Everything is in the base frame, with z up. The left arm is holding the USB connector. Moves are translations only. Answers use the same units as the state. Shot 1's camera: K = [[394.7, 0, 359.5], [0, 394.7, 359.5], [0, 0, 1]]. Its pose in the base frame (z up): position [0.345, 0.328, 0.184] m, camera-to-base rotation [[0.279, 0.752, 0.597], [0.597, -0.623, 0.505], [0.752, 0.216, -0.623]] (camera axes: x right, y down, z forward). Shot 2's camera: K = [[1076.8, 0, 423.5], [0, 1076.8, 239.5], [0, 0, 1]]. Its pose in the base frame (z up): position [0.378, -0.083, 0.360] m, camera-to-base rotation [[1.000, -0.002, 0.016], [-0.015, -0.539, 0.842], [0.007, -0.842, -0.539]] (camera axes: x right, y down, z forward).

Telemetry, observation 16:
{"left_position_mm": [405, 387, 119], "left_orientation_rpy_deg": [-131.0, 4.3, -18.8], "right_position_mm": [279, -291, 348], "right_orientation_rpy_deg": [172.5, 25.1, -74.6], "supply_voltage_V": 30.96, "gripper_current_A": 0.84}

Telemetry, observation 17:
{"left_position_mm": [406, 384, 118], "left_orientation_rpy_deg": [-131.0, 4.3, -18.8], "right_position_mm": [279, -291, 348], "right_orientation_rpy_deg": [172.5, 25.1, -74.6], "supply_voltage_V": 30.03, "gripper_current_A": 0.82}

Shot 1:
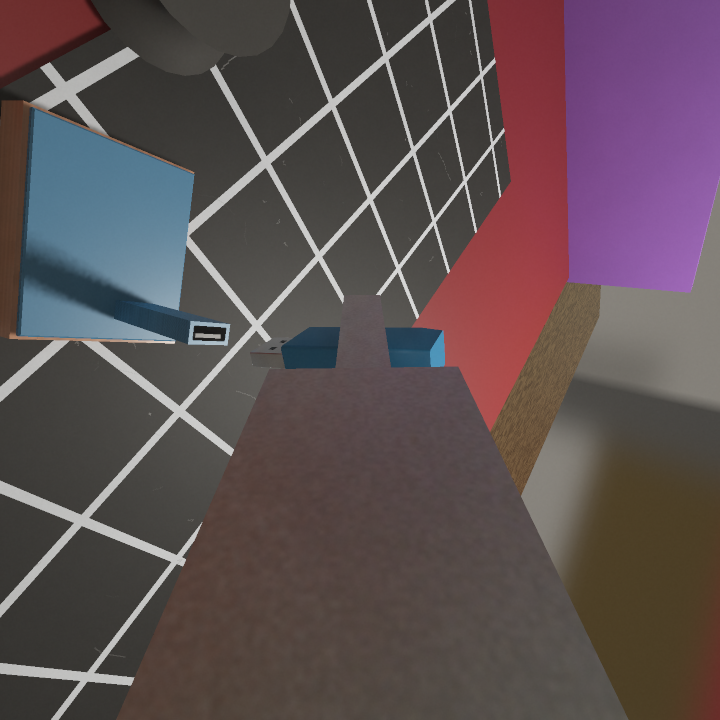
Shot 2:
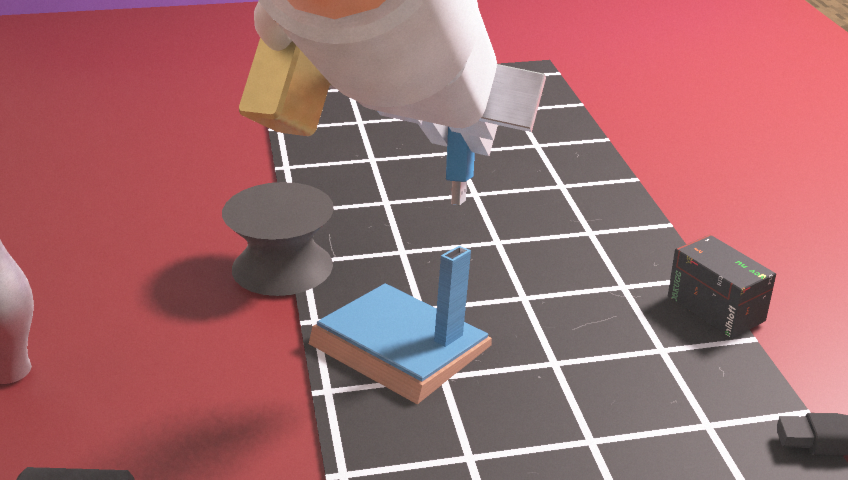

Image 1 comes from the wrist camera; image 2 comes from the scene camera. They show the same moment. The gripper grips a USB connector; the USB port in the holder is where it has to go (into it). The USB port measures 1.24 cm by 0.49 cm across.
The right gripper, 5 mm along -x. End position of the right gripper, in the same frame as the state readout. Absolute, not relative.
[274, -291, 348]

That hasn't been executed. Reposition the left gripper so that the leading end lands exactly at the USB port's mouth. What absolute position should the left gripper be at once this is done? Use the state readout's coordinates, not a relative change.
[405, 384, 89]
